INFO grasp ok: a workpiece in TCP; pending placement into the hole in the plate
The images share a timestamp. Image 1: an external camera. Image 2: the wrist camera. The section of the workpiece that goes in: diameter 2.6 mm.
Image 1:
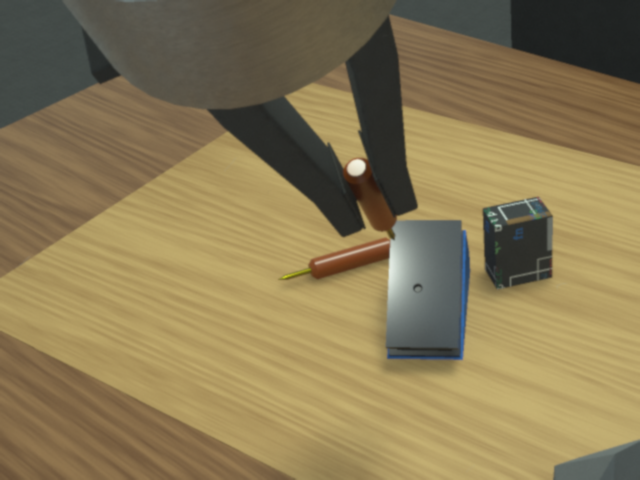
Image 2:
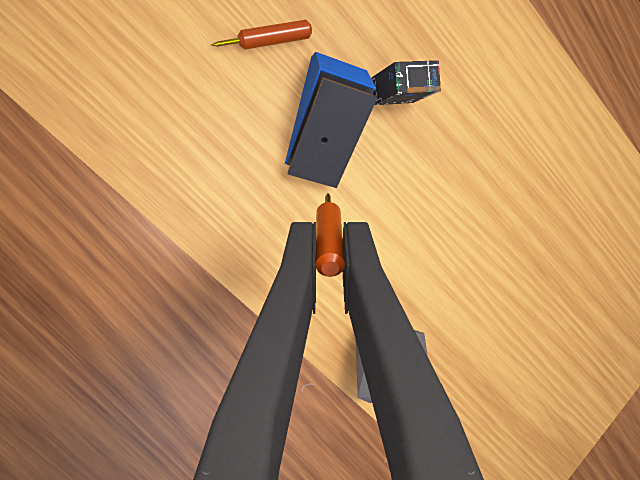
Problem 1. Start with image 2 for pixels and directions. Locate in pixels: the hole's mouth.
[324, 140]

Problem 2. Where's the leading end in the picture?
[327, 193]

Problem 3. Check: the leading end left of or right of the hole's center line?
Left

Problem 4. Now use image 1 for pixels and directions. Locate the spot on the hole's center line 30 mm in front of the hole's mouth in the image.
[410, 261]

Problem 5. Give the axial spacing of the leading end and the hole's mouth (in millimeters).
53.3 mm

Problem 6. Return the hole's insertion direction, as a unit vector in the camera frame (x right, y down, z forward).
[0.17, 0.38, 0.91]

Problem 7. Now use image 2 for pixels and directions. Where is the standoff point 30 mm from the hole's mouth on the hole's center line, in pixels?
[330, 168]

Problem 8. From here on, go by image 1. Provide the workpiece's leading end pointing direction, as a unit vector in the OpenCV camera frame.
[0.28, 0.42, 0.86]

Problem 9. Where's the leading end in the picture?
[394, 240]

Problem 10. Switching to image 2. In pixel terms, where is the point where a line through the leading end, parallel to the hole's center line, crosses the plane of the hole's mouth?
[318, 139]

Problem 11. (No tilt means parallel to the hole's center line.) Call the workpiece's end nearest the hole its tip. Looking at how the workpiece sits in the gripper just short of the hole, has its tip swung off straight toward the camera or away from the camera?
Its tip has swung 6.1° away from the camera.

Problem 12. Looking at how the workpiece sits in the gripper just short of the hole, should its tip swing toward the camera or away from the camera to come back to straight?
Its tip should swing 6.1° toward the camera.

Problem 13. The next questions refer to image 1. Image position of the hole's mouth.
[417, 288]

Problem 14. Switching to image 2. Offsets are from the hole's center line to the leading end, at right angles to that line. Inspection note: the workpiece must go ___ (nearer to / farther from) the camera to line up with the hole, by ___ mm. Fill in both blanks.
Farther from, 1.5 mm

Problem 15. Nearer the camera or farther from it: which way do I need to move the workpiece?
Farther from it.

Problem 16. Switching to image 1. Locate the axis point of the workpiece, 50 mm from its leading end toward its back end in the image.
[361, 176]

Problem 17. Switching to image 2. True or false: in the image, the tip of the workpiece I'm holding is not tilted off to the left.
True

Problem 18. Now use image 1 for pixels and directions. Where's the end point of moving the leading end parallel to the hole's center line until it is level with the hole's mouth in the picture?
[409, 288]

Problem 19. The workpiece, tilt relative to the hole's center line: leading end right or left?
Right

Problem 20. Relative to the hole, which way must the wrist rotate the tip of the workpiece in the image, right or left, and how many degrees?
Left, 5.1 degrees
